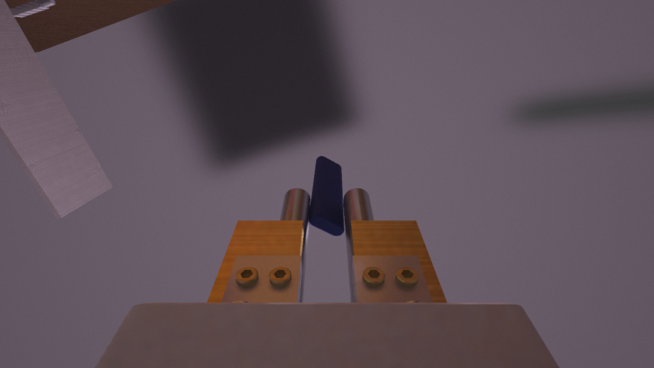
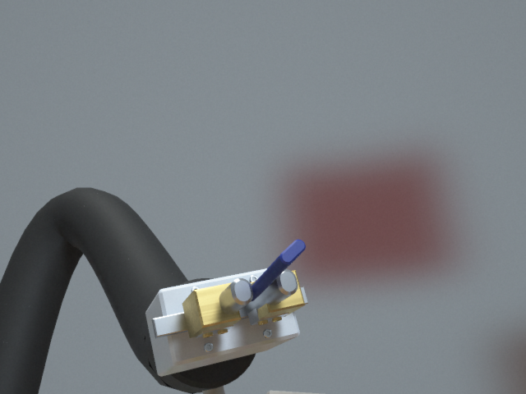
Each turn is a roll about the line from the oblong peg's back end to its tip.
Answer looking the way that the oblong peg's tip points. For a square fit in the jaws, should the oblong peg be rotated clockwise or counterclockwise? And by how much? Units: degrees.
30° counterclockwise
